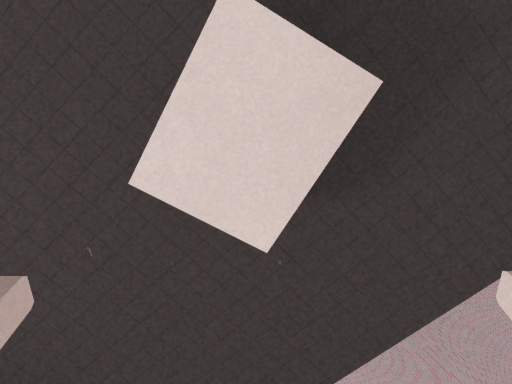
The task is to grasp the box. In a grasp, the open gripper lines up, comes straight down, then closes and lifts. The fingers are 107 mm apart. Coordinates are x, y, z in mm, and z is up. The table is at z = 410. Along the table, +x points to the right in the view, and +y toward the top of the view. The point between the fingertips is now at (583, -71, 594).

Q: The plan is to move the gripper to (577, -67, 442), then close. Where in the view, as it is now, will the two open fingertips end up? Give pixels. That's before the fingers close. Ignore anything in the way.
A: (157, 120) and (344, 117)

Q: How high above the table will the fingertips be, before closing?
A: 32 mm

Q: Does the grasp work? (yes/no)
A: yes

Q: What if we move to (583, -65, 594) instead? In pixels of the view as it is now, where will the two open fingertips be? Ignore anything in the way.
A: (25, 268) and (504, 263)

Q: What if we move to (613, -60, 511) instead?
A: (204, 143) and (468, 139)

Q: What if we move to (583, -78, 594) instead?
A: (37, 313) and (491, 309)

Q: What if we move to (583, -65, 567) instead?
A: (75, 215) and (451, 211)

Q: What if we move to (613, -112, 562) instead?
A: (191, 330) and (506, 328)

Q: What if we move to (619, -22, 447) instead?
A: (227, 36) and (435, 32)
